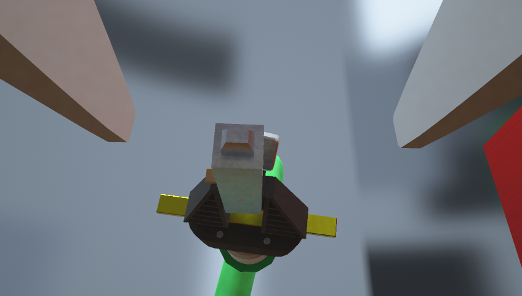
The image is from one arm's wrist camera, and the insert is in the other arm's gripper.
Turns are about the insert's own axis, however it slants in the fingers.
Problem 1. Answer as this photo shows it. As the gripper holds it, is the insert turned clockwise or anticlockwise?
anticlockwise
